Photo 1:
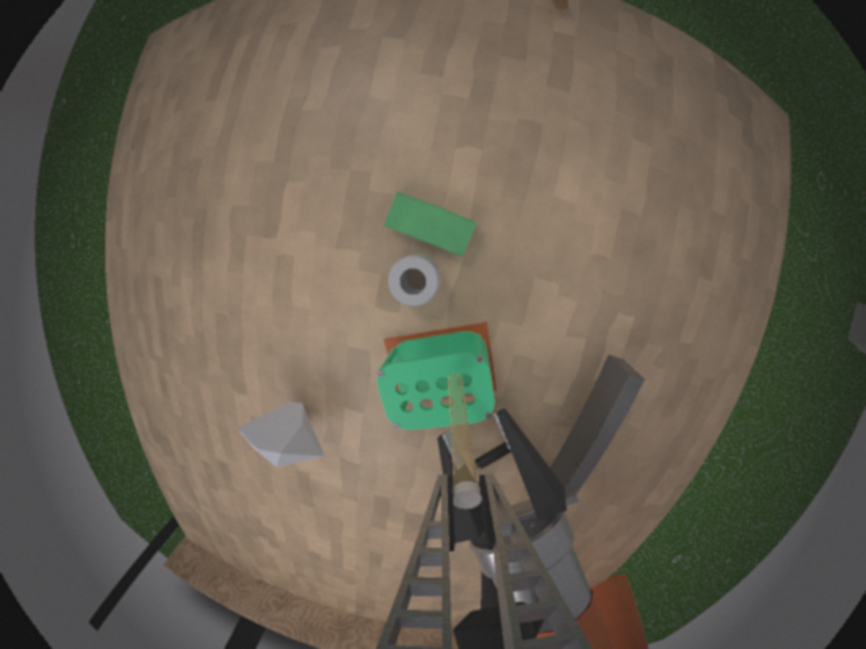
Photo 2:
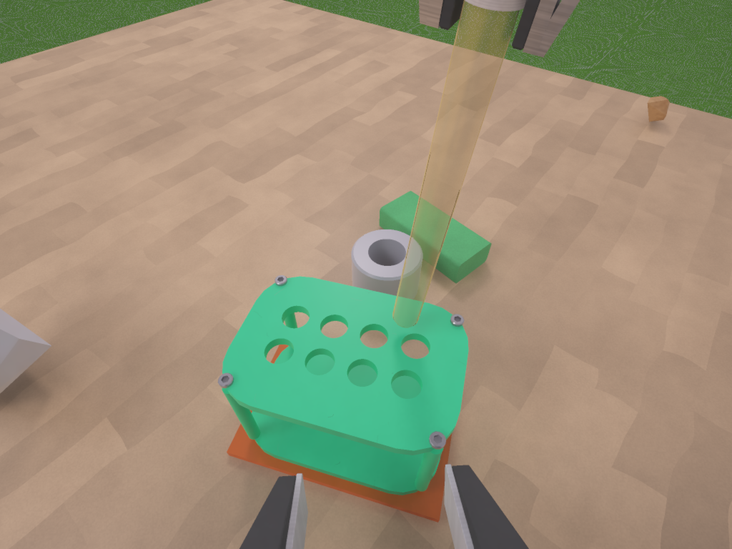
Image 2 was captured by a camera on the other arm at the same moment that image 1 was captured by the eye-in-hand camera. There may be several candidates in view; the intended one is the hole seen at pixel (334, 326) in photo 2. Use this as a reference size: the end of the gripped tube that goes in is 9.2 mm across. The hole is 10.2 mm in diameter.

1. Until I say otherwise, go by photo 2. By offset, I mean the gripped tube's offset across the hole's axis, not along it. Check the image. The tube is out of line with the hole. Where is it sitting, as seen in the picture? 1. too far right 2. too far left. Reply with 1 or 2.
1

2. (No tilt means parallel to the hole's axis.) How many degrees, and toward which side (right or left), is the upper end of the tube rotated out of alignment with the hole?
4.0° to the right

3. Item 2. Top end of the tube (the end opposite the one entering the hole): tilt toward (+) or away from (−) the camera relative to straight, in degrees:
3.5°
